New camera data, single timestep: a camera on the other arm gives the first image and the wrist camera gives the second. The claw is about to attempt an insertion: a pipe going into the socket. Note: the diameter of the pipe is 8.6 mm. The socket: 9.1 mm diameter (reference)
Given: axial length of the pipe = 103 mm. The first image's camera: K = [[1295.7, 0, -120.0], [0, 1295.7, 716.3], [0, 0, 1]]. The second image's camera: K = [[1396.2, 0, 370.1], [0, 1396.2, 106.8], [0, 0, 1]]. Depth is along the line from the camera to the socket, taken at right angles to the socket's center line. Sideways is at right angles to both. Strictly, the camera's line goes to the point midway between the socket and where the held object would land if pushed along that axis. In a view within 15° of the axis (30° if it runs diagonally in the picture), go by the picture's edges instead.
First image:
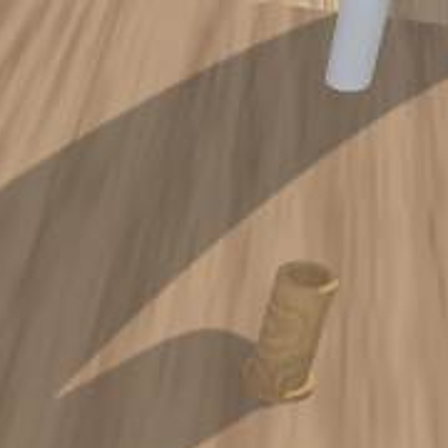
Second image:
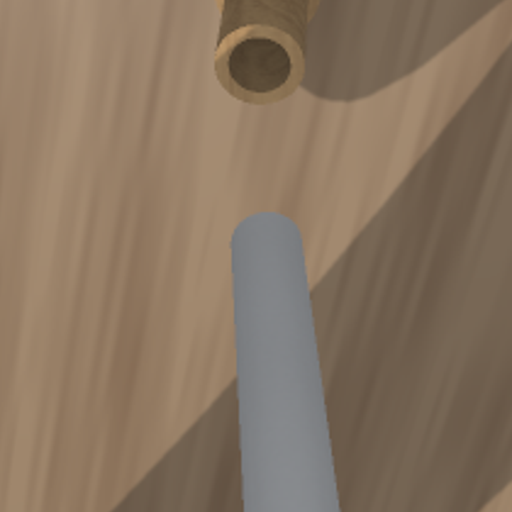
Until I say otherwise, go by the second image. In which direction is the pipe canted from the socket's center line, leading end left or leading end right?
Left
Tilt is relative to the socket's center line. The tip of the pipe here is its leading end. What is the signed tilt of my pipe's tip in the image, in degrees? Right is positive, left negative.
-5°
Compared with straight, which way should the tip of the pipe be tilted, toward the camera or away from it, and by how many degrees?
Toward the camera, 6°
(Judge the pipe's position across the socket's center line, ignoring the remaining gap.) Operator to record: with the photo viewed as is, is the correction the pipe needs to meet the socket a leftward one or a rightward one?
Leftward
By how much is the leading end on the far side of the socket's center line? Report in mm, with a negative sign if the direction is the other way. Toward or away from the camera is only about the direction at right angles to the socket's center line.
2.4
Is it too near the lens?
No
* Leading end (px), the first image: x=347, y=79
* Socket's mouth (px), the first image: x=307, y=276
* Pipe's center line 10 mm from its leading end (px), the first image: x=359, y=27
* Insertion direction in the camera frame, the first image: [-0.03, 0.66, 0.75]
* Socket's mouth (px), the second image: x=259, y=65
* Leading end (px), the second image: x=266, y=243
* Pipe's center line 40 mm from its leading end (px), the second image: x=286, y=454
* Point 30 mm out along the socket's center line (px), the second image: x=247, y=177
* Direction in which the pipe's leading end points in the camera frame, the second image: [-0.11, -0.42, 0.90]
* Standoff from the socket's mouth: 40.2 mm
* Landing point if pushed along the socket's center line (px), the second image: x=279, y=81
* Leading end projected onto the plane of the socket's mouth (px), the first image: x=292, y=269
